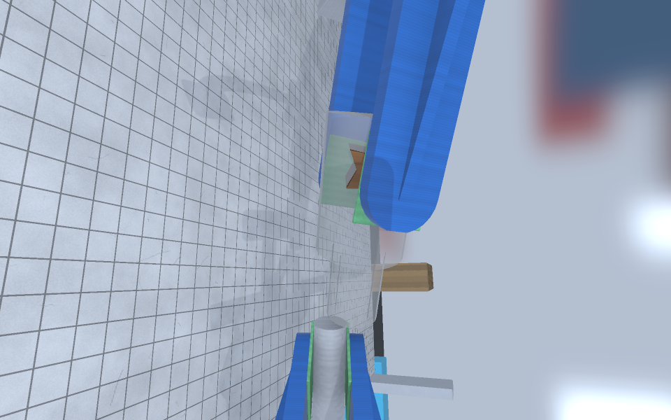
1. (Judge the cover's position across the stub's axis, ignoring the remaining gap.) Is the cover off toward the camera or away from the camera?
away from the camera

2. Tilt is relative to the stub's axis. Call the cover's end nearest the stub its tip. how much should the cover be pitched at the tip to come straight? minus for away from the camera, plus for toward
+13°

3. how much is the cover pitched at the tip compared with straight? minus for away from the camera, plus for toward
-13°

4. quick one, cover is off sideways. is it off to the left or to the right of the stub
to the right

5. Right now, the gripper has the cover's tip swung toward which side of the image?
Left

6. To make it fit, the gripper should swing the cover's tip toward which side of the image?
Right

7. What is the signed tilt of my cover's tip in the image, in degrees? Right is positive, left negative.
-4°
